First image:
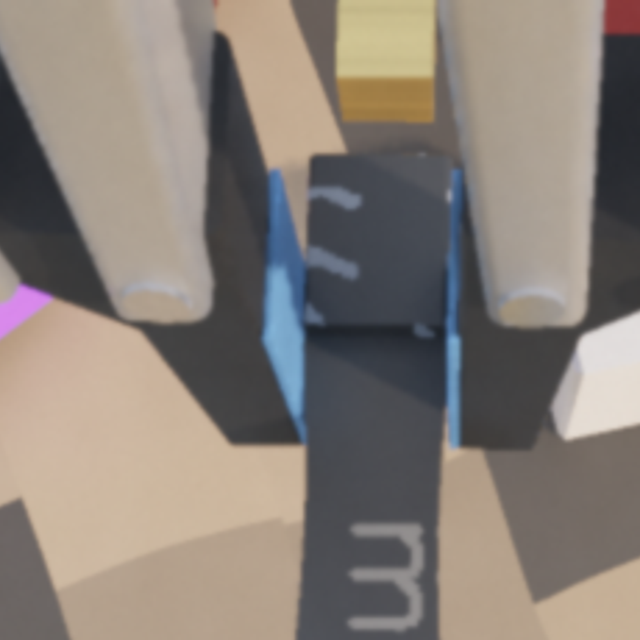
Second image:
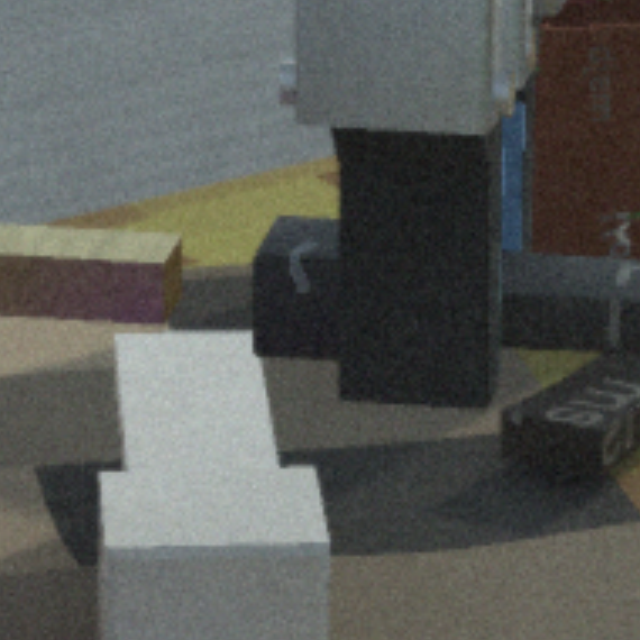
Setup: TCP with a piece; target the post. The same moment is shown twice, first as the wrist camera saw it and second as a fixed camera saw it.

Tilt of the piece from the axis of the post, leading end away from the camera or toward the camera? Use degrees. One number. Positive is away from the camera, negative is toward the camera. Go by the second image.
0
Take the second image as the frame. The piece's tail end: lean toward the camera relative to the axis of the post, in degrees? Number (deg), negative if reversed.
0
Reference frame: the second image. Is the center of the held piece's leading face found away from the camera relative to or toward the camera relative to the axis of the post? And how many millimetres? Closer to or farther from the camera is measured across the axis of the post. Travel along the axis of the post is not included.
0.0 mm
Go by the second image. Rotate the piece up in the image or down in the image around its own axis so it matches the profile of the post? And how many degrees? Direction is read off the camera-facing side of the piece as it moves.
0 deg
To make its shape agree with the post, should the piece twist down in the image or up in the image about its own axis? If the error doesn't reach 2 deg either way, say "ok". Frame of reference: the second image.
ok
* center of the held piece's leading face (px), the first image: (383, 186)
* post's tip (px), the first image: (386, 99)
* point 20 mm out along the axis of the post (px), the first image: (380, 285)
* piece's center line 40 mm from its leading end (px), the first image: (371, 576)
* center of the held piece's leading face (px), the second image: (264, 285)
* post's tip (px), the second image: (172, 279)
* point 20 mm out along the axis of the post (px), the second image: (367, 291)
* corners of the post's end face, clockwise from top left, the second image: (182, 234), (182, 295), (163, 325), (163, 263)
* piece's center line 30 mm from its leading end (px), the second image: (559, 302)
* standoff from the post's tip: 9.5 mm
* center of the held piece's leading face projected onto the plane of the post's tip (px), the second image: (172, 279)
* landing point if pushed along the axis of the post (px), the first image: (386, 99)
